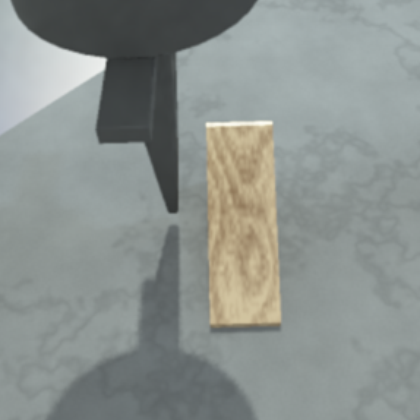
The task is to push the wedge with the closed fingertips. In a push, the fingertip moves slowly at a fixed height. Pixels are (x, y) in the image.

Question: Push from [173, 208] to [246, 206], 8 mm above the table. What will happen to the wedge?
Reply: It slides, and turns clockwise by about 10° (seen from above).
